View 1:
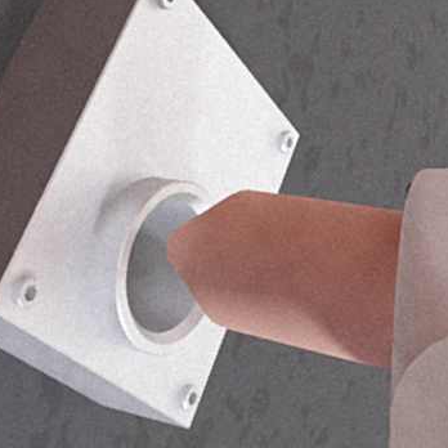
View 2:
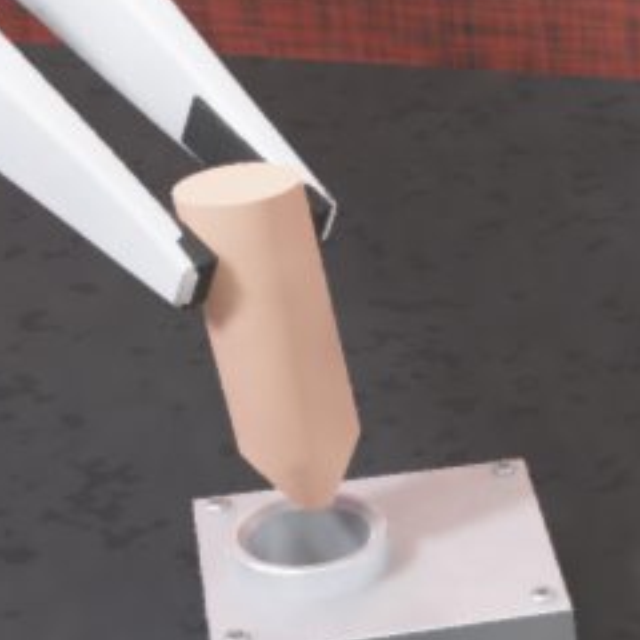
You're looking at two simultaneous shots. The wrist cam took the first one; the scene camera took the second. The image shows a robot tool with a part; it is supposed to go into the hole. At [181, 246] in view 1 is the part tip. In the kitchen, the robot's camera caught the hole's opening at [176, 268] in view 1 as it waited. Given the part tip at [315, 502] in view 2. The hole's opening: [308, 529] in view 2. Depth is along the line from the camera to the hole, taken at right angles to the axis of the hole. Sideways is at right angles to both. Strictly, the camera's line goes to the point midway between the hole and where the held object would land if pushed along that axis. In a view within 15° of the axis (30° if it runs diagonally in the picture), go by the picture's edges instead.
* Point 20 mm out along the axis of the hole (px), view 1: [260, 282]
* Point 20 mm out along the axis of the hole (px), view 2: [294, 452]
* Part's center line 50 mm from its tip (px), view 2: [264, 294]
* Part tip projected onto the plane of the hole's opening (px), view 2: [317, 515]
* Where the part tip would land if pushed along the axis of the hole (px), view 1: [167, 244]

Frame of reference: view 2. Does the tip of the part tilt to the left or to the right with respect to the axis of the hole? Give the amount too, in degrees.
Right, 4°

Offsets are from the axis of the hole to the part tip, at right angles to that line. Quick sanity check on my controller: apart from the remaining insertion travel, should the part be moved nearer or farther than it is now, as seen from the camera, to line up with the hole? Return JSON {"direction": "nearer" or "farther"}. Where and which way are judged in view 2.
{"direction": "nearer"}

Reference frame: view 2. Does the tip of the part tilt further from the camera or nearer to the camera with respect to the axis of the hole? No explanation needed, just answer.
Nearer

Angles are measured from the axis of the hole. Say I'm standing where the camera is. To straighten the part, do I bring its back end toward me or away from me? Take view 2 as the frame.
Toward

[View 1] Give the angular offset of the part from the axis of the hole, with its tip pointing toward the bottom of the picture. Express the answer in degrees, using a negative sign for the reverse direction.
-2

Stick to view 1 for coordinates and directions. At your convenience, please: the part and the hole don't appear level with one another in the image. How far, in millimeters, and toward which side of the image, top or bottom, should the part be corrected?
Toward the bottom, 4.3 mm

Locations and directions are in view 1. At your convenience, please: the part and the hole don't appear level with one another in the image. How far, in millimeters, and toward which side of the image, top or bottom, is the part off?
Toward the top, 4.3 mm
